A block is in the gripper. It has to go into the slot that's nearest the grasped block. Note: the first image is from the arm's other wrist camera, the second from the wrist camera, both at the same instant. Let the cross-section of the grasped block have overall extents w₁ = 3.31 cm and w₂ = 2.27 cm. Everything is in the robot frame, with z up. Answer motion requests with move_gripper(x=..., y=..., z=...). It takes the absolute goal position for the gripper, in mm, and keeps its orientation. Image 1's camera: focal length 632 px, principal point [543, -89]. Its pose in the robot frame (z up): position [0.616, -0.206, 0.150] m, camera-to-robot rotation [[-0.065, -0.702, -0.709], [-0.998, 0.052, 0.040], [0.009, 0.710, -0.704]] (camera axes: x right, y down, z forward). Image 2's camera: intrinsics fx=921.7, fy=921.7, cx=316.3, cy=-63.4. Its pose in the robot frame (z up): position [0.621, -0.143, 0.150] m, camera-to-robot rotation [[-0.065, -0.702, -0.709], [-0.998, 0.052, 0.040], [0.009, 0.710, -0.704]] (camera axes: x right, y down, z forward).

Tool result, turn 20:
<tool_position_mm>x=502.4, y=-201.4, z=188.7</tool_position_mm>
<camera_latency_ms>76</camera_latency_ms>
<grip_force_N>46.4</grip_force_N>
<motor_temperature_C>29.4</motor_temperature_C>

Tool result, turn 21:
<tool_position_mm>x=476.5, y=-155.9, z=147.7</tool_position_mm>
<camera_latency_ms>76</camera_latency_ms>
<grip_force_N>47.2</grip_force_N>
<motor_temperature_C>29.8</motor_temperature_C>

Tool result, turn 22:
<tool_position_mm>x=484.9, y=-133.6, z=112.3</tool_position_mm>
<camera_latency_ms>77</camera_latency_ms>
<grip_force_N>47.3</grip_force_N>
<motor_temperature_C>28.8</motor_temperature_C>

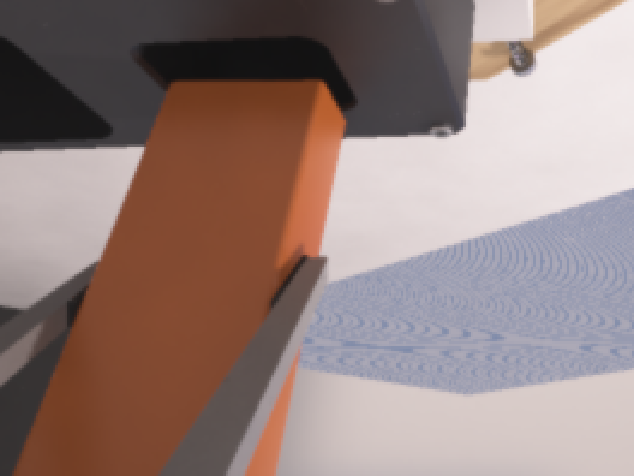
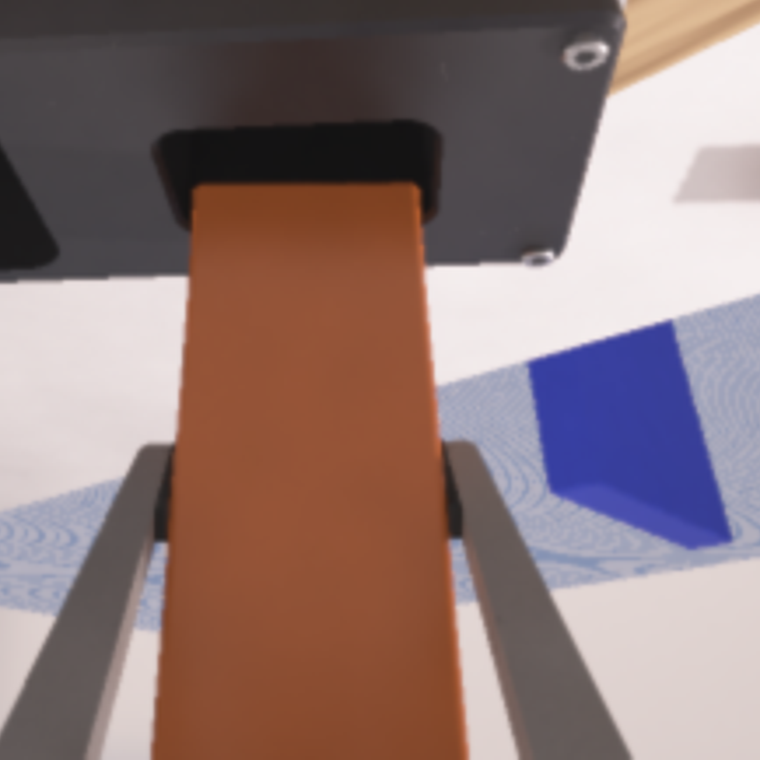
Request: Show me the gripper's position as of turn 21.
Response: x=476.5, y=-155.9, z=147.7
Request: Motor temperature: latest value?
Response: 28.8 C
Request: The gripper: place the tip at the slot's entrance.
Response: move_gripper(x=493.1, y=-133.4, z=111.4)
